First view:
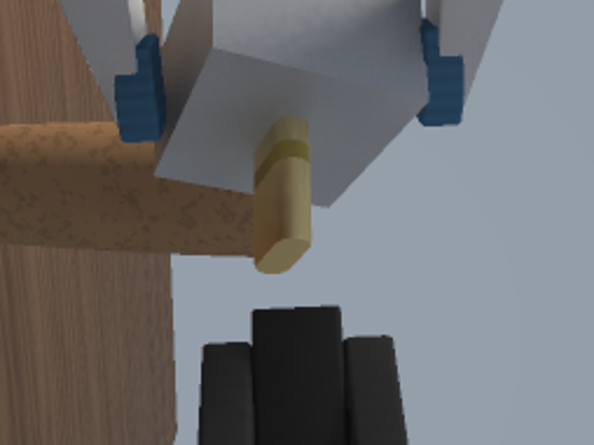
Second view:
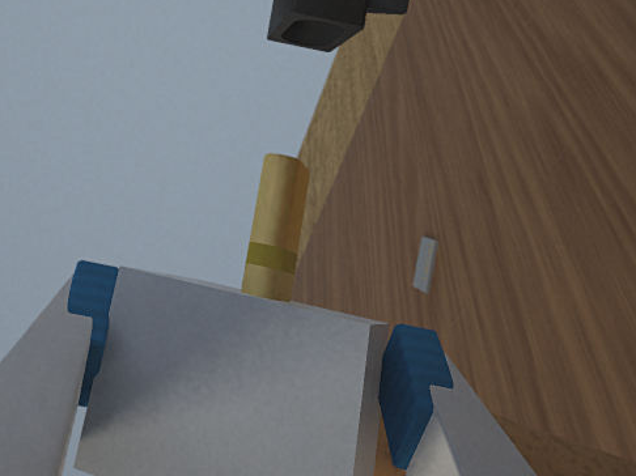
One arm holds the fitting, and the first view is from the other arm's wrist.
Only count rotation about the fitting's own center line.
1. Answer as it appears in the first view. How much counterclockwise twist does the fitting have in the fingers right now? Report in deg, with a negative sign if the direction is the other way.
-23.8
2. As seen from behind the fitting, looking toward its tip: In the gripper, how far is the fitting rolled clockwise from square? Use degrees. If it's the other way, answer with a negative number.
-23.8
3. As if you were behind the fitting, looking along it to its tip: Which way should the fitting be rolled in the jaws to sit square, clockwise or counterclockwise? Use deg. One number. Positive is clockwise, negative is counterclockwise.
23.8
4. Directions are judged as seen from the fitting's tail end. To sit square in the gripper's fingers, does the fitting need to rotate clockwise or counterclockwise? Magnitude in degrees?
clockwise, 23.8°
